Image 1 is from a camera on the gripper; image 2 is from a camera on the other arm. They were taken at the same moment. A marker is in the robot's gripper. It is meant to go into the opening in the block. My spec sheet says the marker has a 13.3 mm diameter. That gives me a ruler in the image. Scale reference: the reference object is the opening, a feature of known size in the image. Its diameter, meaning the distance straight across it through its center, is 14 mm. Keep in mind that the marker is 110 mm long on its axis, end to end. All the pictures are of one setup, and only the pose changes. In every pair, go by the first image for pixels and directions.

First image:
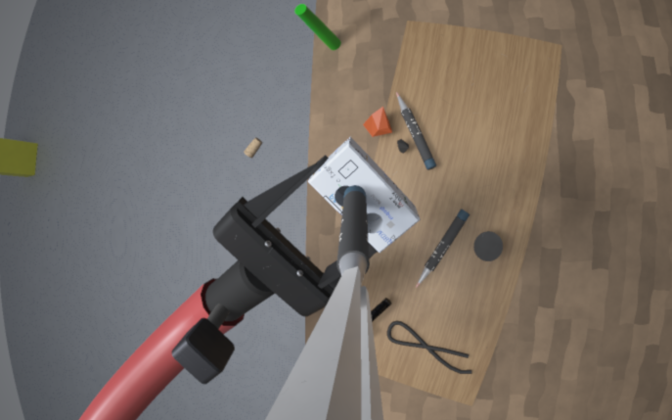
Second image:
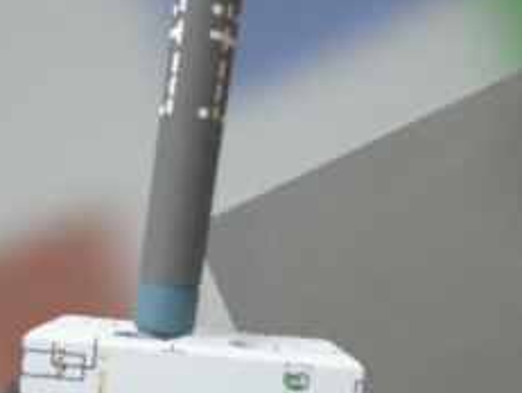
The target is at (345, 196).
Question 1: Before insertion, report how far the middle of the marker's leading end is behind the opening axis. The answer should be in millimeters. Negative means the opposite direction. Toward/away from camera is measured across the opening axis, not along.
-1.8
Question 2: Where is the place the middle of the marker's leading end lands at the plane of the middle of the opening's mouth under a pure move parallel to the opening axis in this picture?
(355, 194)
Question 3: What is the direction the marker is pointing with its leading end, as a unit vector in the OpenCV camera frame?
[0.02, -0.41, 0.91]

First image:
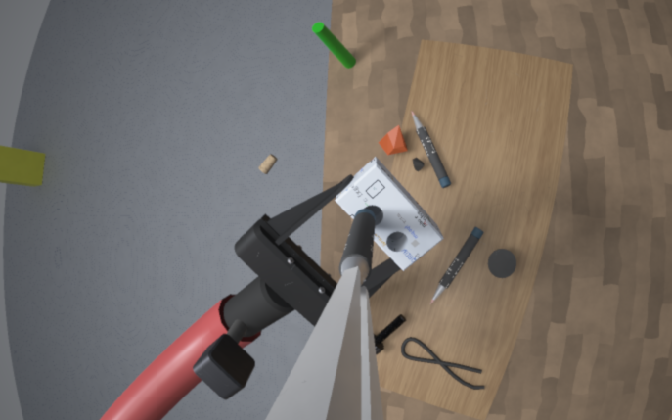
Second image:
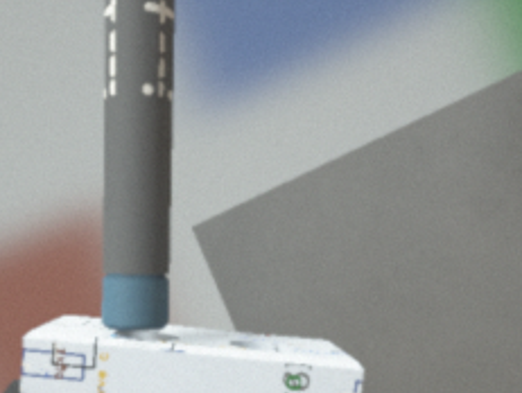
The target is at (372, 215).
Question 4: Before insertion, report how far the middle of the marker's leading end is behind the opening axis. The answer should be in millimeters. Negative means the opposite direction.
1.5
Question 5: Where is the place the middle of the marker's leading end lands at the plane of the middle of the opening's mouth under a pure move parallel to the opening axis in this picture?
(364, 217)
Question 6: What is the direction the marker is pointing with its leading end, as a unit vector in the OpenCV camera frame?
[0.09, -0.26, 0.96]

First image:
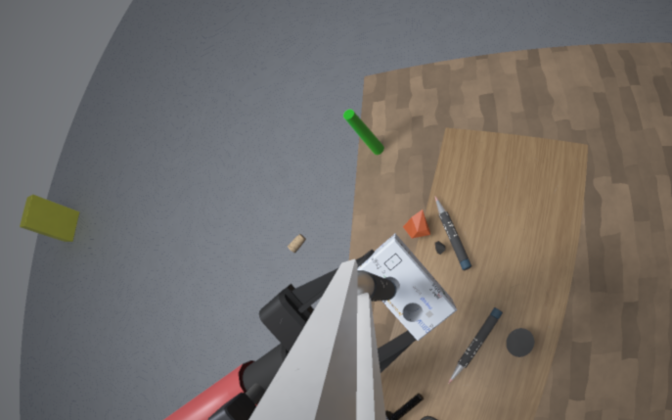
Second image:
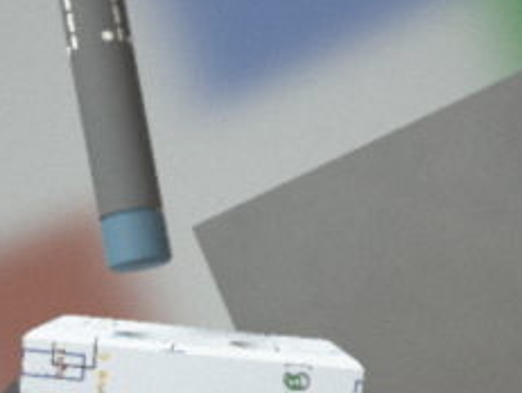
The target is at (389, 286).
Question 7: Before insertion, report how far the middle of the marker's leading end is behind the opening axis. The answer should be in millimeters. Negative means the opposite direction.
-1.3
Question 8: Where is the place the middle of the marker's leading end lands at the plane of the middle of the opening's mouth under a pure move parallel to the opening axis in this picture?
(387, 284)
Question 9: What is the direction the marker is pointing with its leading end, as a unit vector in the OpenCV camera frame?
[0.23, 0.20, 0.95]

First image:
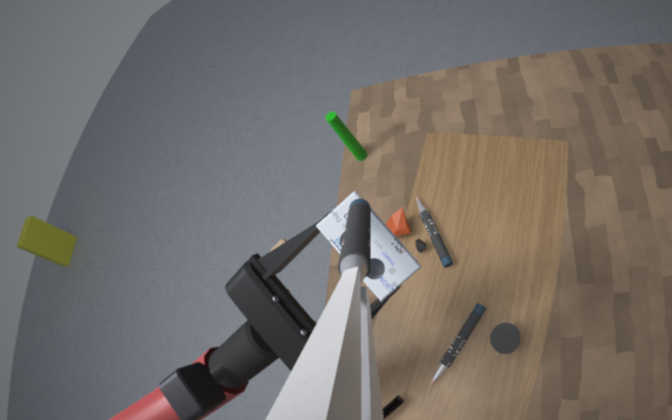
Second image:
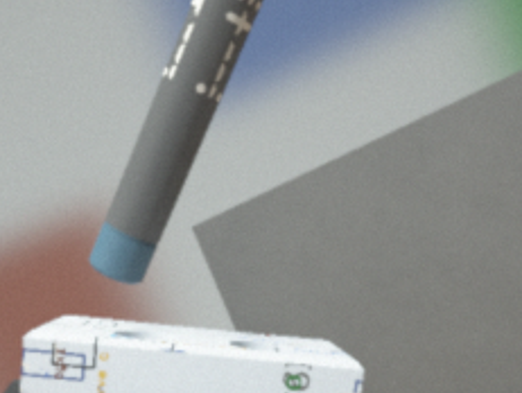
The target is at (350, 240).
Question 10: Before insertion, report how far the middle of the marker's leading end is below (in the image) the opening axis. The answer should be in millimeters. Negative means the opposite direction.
-20.2
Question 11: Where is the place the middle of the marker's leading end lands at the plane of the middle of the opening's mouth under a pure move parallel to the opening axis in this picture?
(361, 209)
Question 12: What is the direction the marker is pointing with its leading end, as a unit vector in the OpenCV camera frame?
[0.06, -0.33, 0.94]

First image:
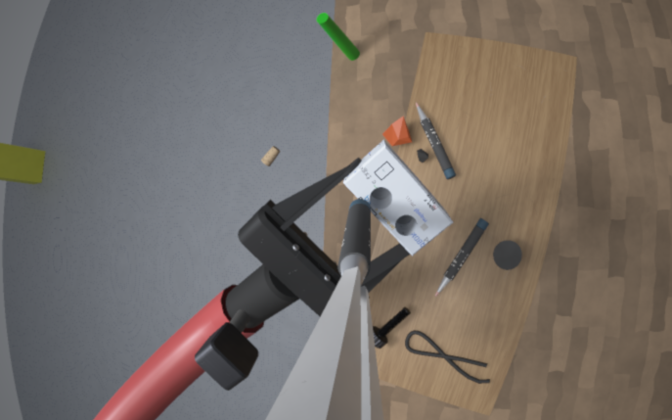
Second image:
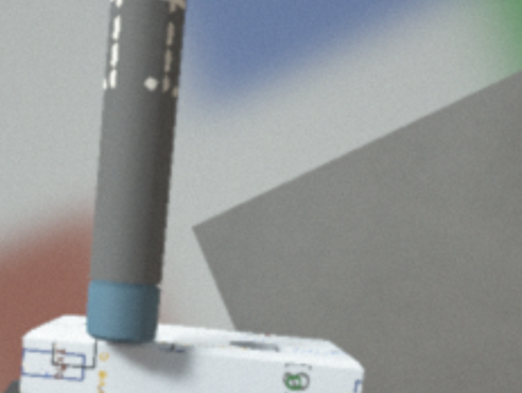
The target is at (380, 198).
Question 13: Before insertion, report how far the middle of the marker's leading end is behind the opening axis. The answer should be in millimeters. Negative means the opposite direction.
6.7
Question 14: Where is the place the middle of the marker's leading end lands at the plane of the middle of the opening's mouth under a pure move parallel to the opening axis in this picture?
(360, 208)
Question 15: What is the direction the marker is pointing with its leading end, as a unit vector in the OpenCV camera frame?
[0.06, -0.33, 0.94]
